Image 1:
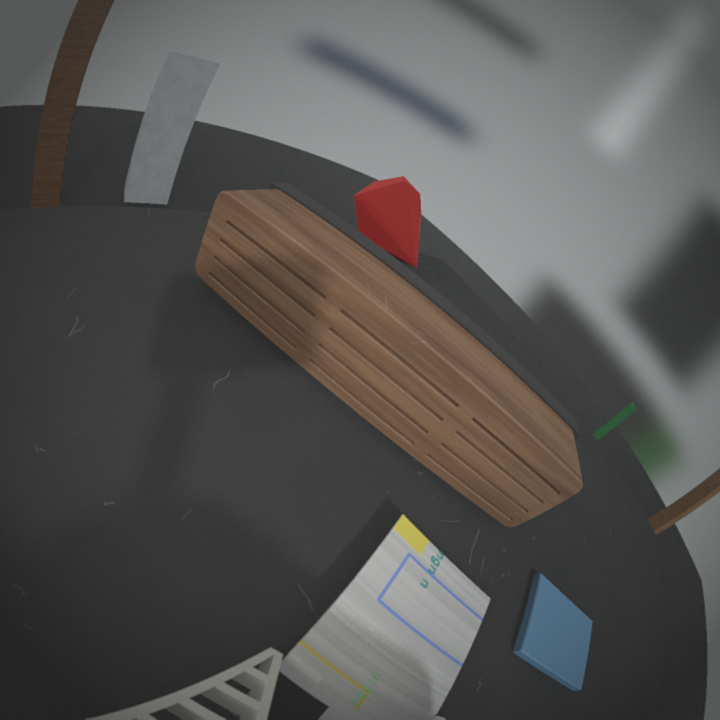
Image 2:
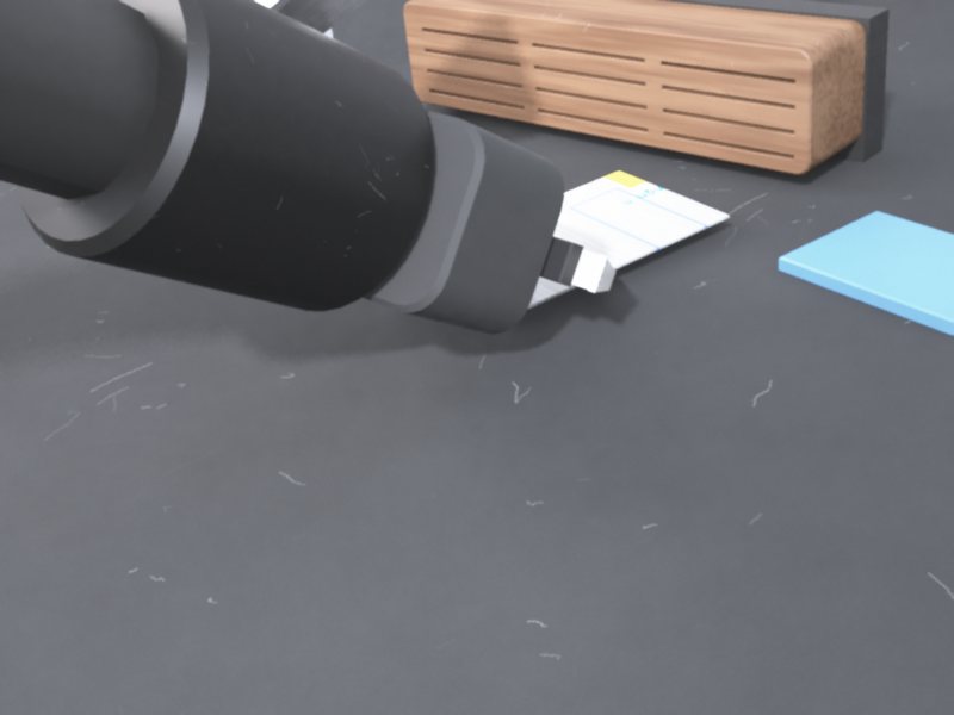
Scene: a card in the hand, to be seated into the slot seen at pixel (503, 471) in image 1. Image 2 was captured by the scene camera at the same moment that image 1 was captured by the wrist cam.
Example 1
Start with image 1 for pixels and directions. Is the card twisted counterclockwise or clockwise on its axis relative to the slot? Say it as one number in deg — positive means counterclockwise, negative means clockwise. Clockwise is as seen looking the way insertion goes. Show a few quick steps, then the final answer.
Across its tip, its midline runs from (405, 517) to (487, 596)
Matched to the slot, that would run from (403, 518) to (489, 596)
So it's rolled about 2° clockwise
Answer: -2

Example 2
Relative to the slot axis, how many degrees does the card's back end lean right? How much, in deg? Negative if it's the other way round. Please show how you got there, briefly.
Tip at (449, 561)
50 mm back along its center line: (383, 672)
If it were straight, that would be at (408, 684)
The difference has a component of 25.3 px left
At about 3.33 px/mm, that's 25.3 / 3.33 = 7.6 mm
Its back end leans asin(7.6 / 50) = 9° that way, so its tip points right
Answer: -9

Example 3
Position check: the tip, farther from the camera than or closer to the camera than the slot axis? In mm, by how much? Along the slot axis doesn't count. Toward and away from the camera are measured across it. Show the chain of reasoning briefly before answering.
Image 1: tip at (449, 561), slot at (503, 471)
Image 2: tip at (672, 193), slot at (725, 97)
Let g be the gap along the axis, d the offset away from image 1's camera, and s the offset to the right in image 1
s ≈ -15.0 mm
In image 1 it looks 36.0 mm out along the axis: 0.69 g + 0.72 d + 0.06 s = 36.0
In image 2 it looks 20.3 mm across the axis (down is positive): 0.99 d - 0.17 s = 20.3
Solving: g = 34.8 mm, d = 17.9 mm
Answer: Farther, 17.9 mm

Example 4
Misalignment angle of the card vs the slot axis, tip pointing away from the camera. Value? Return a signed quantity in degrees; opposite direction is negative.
7

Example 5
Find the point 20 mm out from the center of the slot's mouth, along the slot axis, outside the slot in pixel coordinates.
(500, 508)

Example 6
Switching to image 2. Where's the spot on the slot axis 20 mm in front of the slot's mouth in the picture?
(693, 114)

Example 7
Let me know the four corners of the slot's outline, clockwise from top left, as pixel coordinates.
(663, 85), (792, 105), (792, 109), (663, 89)

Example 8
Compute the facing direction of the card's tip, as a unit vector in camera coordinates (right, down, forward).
[0.81, -0.37, 0.46]

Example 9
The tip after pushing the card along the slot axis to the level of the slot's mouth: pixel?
(727, 160)

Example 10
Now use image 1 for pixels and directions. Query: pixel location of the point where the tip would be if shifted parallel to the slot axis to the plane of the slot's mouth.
(465, 496)

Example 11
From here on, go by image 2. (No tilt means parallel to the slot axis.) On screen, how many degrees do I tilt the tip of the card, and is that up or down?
6°, up

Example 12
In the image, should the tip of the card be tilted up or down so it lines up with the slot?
up
